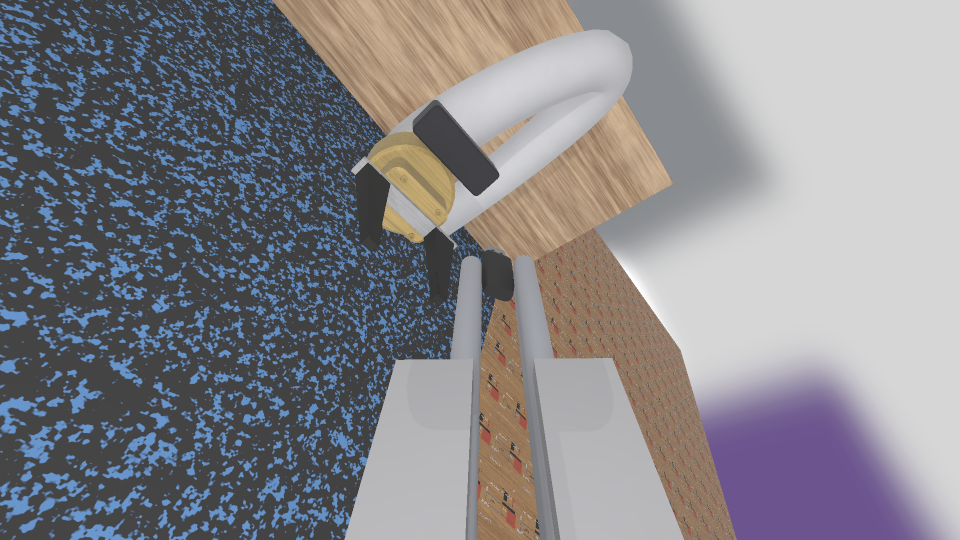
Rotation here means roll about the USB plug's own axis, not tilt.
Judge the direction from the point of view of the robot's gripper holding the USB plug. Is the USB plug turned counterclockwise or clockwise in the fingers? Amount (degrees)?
Clockwise, 25°
